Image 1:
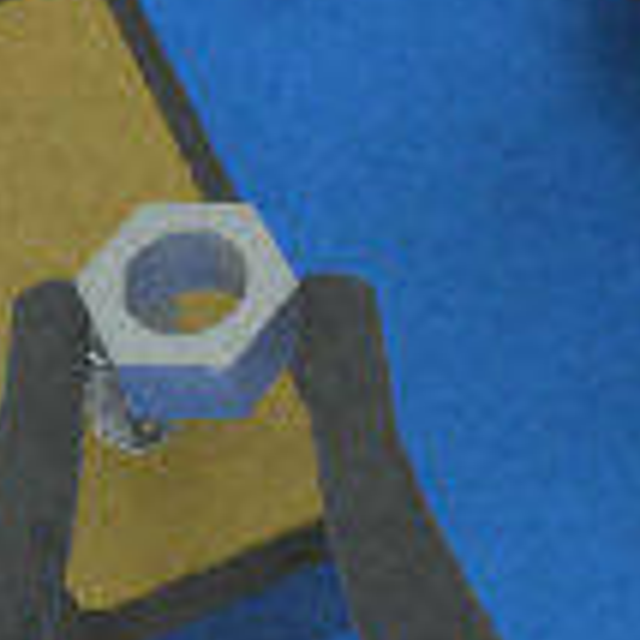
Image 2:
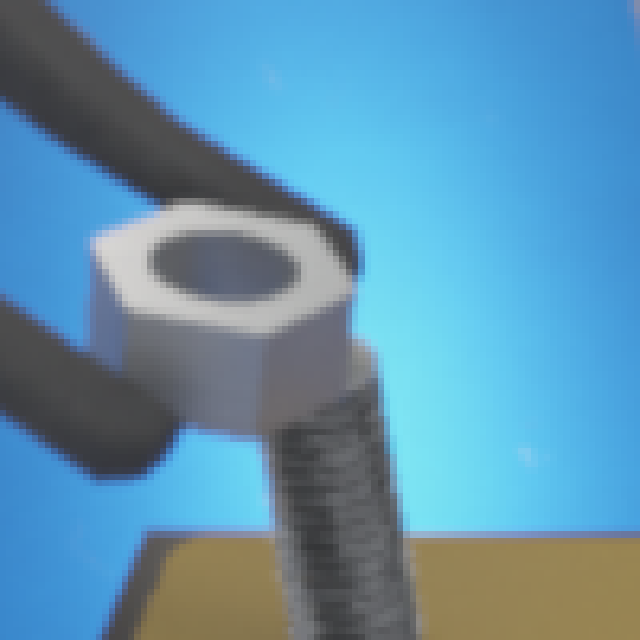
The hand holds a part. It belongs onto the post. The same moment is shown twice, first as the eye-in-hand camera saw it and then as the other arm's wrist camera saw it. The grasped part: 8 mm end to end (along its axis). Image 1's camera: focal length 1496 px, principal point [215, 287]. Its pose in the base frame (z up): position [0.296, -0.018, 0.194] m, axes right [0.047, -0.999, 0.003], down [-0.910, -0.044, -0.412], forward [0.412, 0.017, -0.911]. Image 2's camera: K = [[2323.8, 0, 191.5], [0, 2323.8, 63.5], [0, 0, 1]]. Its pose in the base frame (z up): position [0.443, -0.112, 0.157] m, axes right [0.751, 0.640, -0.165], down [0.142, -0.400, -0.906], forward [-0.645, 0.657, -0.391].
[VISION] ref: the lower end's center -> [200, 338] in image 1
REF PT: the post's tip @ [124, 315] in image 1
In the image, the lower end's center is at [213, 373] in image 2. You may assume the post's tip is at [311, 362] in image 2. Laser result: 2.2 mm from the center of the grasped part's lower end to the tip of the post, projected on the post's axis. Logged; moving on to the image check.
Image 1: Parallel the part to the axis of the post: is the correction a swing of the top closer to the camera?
yes

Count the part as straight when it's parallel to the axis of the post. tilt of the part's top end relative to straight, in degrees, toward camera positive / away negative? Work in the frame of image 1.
-12°

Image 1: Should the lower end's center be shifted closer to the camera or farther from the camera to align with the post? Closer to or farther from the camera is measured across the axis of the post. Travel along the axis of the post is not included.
farther

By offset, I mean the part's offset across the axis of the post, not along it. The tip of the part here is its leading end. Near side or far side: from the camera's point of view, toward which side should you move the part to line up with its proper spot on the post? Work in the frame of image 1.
Far side

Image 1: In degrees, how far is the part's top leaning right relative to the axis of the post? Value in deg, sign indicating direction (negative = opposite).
-8

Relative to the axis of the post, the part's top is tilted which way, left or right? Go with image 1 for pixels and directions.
left

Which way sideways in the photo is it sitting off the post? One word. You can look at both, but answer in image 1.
right

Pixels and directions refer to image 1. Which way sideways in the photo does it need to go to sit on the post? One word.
left
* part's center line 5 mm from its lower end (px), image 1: [191, 306]
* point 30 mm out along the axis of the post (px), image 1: [101, 144]
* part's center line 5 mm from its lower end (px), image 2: [219, 310]
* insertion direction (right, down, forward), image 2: [0.16, 0.91, 0.39]
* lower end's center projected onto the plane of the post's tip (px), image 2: [218, 401]
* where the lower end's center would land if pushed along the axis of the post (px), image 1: [201, 348]

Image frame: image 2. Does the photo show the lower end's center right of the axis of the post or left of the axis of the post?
left

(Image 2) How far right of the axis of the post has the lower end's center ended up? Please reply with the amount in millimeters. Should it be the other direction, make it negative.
-6.9
